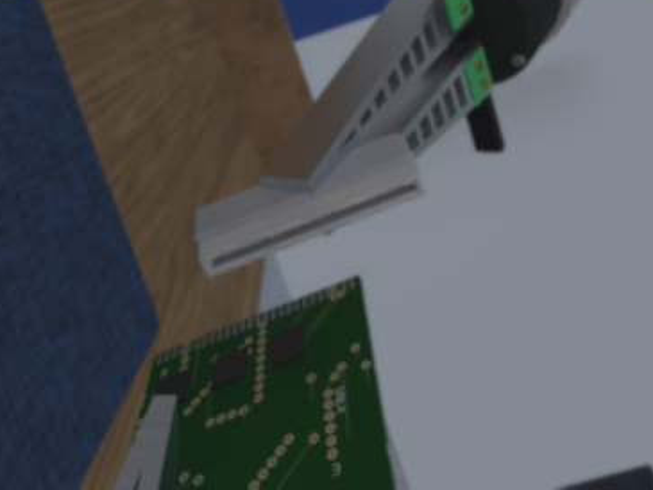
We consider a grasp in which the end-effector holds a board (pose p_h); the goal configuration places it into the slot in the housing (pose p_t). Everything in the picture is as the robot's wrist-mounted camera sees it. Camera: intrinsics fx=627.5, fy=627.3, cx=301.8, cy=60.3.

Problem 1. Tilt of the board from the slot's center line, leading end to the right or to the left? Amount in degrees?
Right, 6 deg

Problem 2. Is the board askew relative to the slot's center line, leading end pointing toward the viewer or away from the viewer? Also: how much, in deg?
Toward, 2 deg

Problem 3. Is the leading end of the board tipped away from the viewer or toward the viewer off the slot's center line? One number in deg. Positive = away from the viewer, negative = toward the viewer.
-2

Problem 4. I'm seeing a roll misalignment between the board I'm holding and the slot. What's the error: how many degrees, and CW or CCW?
6° CCW

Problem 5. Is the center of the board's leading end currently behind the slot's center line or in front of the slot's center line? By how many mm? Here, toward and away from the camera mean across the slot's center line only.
Behind, 14.1 mm

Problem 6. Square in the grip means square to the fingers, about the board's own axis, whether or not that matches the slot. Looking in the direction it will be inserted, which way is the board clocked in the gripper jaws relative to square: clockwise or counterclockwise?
Counterclockwise

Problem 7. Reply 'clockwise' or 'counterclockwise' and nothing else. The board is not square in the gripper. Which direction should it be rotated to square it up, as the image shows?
clockwise

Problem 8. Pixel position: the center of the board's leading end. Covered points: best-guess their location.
(256, 317)

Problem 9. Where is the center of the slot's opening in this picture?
(313, 227)

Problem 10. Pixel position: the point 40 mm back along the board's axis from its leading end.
(245, 480)

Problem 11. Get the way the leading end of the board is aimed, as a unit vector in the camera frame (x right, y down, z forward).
[-0.02, -0.34, 0.94]

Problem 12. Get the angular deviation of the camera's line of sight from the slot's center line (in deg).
33 deg

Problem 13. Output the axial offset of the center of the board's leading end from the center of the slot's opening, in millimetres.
11.1 mm

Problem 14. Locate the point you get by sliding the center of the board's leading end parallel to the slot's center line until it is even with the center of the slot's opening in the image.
(253, 287)
